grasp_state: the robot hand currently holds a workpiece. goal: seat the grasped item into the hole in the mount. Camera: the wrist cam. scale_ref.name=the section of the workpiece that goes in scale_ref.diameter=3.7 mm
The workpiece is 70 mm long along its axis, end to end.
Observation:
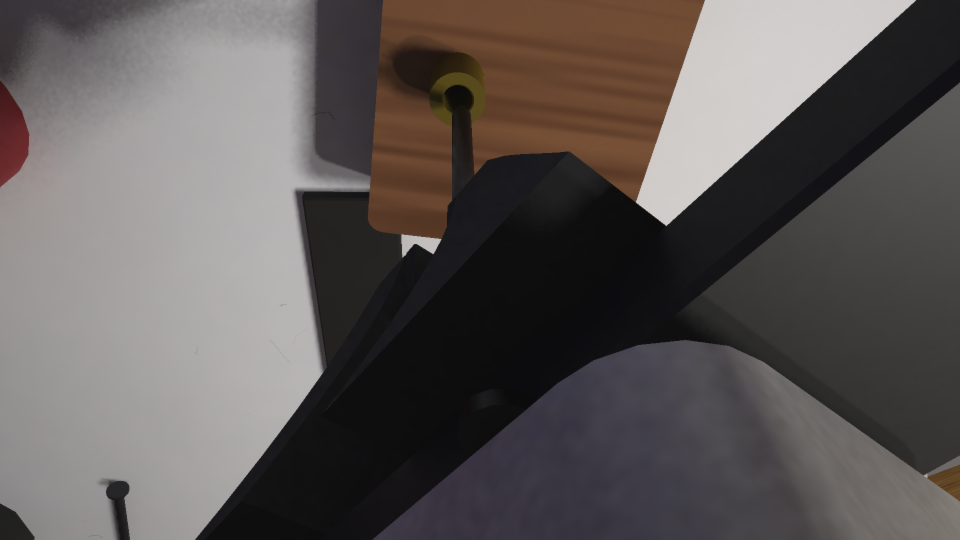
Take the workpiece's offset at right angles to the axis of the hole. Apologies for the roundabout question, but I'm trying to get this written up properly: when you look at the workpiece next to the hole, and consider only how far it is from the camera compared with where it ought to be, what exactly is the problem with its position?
It's too far from the camera
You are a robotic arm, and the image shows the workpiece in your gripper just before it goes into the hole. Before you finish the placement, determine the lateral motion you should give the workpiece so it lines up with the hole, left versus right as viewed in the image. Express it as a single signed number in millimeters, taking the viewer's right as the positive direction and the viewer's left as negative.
-1 mm
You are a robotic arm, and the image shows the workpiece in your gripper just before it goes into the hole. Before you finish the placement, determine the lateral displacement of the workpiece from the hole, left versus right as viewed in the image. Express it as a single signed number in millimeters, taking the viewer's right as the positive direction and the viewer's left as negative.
+1 mm
